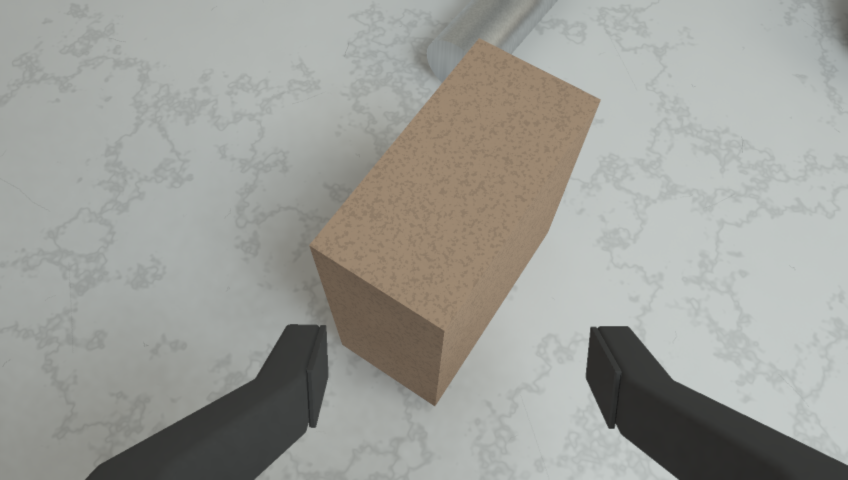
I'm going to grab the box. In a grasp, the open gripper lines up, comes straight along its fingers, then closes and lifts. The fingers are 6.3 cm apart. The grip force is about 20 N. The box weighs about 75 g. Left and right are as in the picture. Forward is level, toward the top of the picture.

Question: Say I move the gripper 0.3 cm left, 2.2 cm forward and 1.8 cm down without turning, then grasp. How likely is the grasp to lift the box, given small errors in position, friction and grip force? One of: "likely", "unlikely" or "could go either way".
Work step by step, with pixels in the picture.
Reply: Open fingertips: (329, 293) and (553, 294)
Their height above the table: 6.7 cm
Way in: a finger hits the box at (327, 272).
Answer: unlikely
